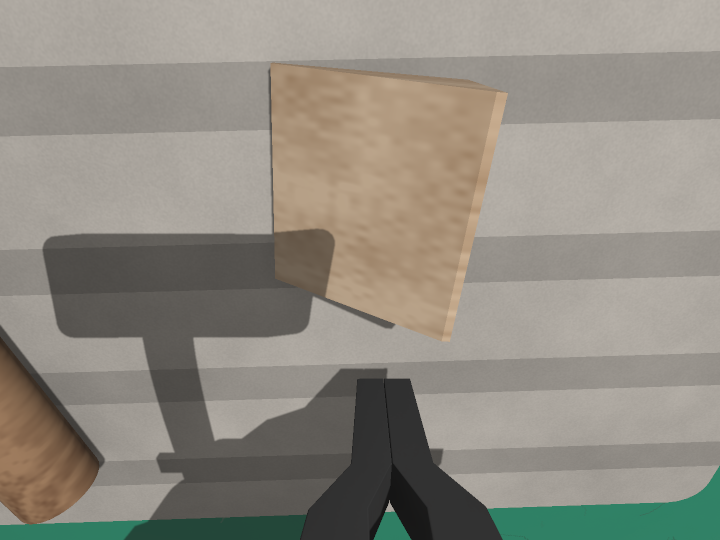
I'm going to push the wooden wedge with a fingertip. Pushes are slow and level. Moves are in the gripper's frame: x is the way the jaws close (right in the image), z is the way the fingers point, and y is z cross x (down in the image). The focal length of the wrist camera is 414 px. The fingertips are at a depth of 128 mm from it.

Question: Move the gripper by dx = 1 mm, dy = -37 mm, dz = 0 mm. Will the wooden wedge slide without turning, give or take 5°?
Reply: Yes.
